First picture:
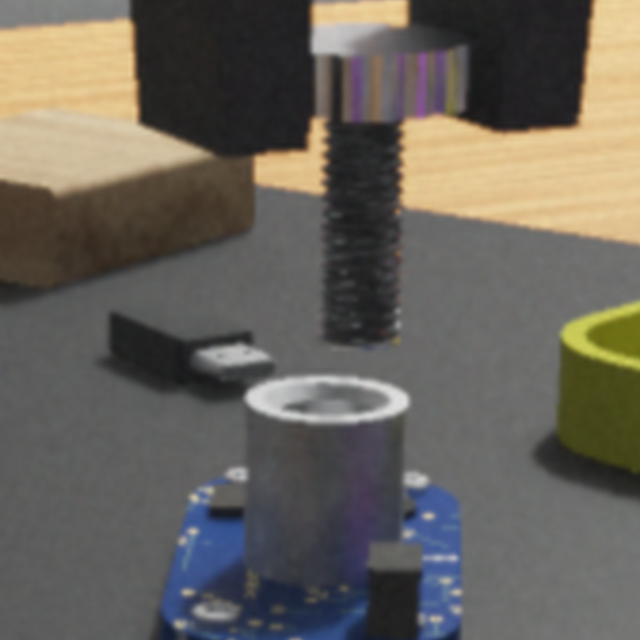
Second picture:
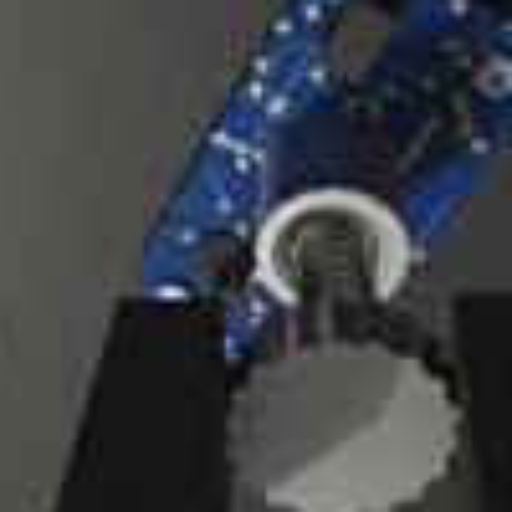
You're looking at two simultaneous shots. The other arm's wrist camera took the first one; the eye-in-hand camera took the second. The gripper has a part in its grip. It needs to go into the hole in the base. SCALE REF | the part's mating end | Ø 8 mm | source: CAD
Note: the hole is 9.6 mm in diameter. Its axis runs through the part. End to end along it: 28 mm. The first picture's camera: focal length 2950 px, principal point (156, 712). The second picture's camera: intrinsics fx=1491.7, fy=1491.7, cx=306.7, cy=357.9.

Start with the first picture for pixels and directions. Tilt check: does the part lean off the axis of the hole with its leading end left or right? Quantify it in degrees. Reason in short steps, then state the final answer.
Leading end at (358, 341)
20 mm back along its center line: (363, 125)
If it were straight, that would be at (364, 125)
The difference has a component of 1.2 px left
At about 11.08 px/mm, that's 1.2 / 11.08 = 0.1 mm
Its tail end leans asin(0.1 / 20) = 0° that way
=> 0°
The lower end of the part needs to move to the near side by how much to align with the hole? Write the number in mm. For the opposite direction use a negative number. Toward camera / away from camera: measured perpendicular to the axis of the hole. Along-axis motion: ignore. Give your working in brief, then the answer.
The first picture: leading end at (358, 341), hole at (327, 398)
The second picture: leading end at (336, 242), hole at (332, 255)
Let g be the gap along the axis, d the offset away from the first picture's camera, and s the offset to the right in the first picture
s ≈ 2.7 mm
In the first picture it looks 5.4 mm out along the axis: 0.96 g + 0.27 d = 5.4
In the second picture it looks -1.2 mm out along the axis: 0.56 g + 0.73 d - 0.4 s = -1.2
Solving: g = 7.2 mm, d = -5.7 mm
=> -5.7
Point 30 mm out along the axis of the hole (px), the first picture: (335, 82)
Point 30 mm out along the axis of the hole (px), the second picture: (334, 451)
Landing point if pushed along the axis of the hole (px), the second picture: (335, 201)
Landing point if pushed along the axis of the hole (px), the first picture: (355, 416)
